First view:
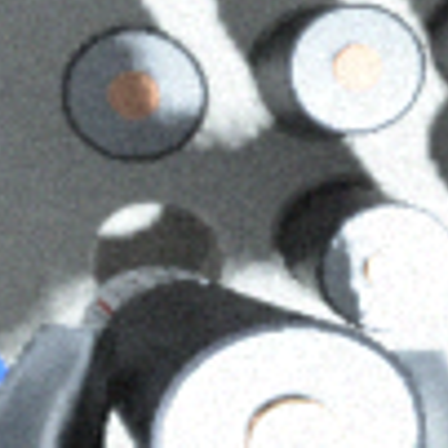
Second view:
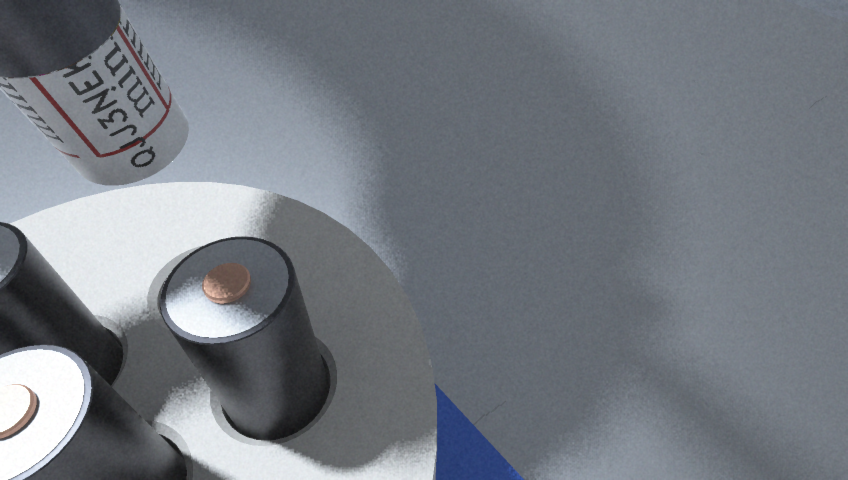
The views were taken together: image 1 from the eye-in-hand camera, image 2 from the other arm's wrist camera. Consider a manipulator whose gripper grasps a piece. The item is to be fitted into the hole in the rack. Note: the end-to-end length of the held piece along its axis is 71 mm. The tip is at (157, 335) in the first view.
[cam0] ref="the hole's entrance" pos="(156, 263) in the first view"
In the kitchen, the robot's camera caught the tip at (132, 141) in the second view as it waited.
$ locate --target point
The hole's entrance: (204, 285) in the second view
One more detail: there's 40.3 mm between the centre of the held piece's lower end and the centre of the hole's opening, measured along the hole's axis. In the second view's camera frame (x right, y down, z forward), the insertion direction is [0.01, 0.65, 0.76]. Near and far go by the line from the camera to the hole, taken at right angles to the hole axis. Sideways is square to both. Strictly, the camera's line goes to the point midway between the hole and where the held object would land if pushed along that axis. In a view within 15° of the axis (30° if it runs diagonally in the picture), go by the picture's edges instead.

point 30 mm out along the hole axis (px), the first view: (160, 295)
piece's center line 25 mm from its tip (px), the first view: (189, 361)
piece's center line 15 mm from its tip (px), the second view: (85, 78)
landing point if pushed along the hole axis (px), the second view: (201, 272)
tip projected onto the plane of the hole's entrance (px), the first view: (153, 285)
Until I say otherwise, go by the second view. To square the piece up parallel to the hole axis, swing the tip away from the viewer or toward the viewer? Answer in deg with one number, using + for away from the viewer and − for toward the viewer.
-6
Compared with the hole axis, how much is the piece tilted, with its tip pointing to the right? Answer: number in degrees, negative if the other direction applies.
7
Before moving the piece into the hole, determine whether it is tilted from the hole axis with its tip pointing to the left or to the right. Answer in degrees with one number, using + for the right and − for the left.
7
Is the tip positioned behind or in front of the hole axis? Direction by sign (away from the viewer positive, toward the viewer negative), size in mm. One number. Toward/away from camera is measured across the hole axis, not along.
4.2
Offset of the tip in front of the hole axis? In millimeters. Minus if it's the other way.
-4.2
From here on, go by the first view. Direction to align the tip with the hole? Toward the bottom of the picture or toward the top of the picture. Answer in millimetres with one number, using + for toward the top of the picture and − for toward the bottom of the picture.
4.2
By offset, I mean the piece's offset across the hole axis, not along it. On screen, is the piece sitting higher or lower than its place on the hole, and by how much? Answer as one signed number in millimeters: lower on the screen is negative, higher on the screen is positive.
-4.2 mm
